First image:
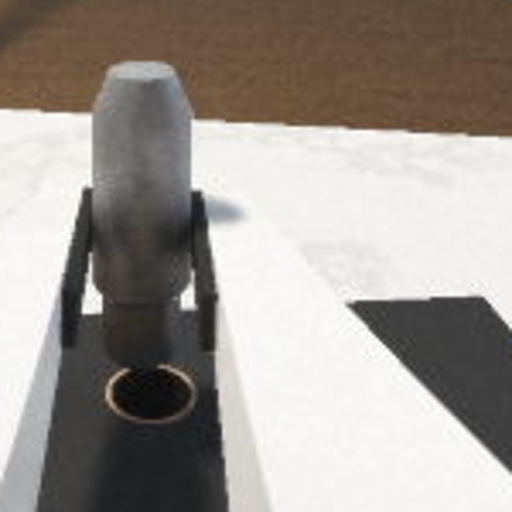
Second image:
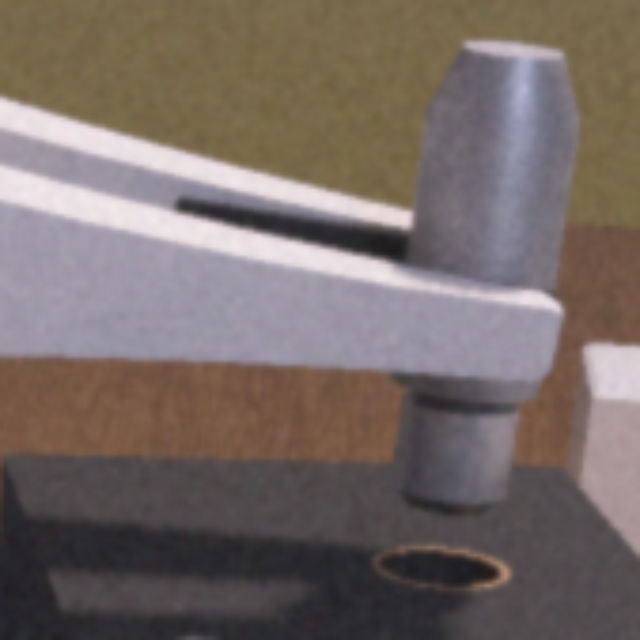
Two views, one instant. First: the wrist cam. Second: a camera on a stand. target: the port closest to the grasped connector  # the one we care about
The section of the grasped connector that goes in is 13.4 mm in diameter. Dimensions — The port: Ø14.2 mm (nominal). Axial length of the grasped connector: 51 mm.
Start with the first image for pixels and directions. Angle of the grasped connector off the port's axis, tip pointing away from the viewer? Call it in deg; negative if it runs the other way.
-1.8
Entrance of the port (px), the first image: (151, 392)
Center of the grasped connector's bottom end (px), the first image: (141, 355)
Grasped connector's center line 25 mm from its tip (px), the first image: (141, 217)
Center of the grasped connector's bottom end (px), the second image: (445, 504)
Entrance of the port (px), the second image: (440, 568)
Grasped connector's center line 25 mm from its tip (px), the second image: (478, 286)
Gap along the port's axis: 7 mm
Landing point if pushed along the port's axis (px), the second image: (438, 563)
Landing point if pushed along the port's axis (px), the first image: (140, 392)
